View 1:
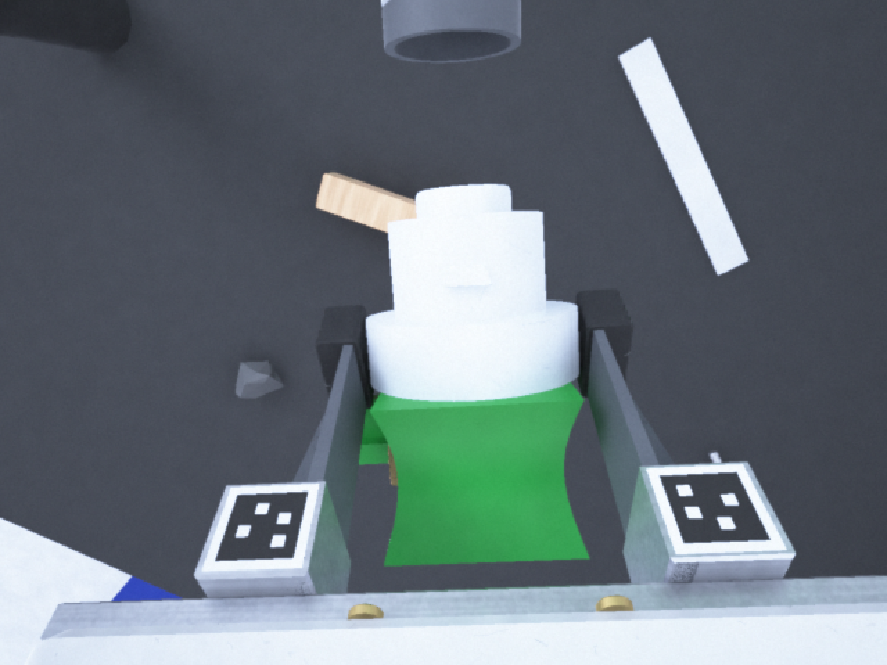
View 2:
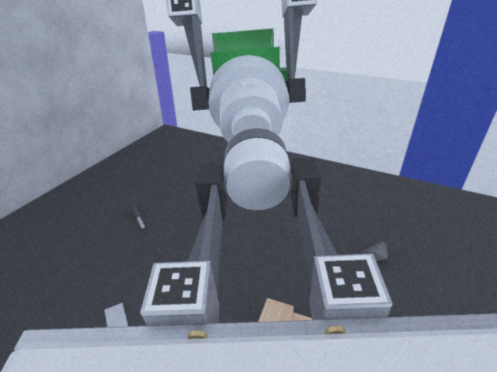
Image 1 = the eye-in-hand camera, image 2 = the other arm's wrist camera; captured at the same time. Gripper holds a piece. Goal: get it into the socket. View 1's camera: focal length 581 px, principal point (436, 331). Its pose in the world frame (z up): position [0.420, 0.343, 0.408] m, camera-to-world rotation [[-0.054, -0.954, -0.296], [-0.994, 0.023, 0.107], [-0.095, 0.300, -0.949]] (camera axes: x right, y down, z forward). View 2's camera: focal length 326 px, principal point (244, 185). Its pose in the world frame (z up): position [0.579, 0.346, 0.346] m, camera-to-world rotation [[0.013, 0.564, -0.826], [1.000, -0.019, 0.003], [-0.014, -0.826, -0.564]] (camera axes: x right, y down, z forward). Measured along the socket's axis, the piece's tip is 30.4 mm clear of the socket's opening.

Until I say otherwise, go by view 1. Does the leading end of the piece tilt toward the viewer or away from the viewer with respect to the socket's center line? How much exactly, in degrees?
5° away
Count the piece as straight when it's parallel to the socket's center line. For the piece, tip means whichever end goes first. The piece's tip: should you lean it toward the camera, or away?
toward
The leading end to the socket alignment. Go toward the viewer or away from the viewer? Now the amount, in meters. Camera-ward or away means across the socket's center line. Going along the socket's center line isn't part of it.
0.0034 m toward
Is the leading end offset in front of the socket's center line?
No
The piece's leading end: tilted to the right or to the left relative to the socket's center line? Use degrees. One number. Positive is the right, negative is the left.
-1
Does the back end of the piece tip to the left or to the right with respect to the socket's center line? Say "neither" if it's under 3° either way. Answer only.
neither
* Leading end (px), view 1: (462, 190)
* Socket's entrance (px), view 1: (452, 47)
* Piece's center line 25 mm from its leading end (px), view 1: (469, 296)
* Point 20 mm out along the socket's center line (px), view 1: (456, 143)
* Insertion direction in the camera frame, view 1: [-0.05, -0.97, -0.23]
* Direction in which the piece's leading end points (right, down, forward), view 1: [-0.07, -0.99, -0.14]
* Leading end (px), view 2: (251, 131)
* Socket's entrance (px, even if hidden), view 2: (255, 155)
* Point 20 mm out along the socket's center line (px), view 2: (254, 134)
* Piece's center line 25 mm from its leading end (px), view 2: (249, 108)
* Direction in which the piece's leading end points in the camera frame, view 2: [0.05, 0.69, -0.73]
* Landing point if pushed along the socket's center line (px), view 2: (253, 161)
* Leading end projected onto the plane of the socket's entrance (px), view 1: (457, 50)
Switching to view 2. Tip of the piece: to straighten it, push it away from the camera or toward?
Toward
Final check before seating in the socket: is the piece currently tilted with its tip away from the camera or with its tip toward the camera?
It is tilted with its tip 5° away from the camera.
